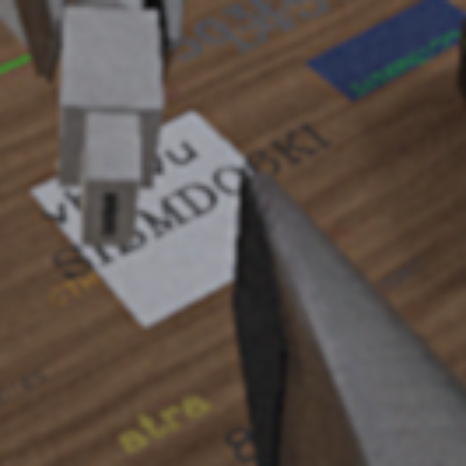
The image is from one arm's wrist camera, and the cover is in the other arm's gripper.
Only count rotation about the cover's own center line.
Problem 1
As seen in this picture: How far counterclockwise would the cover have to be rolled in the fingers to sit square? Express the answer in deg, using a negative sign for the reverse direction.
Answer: -12
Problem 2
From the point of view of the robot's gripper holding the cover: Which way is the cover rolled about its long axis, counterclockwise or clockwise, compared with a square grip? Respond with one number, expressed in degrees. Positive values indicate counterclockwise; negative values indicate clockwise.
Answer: -12
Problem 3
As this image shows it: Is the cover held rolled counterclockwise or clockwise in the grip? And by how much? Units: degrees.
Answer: Counterclockwise, 12°
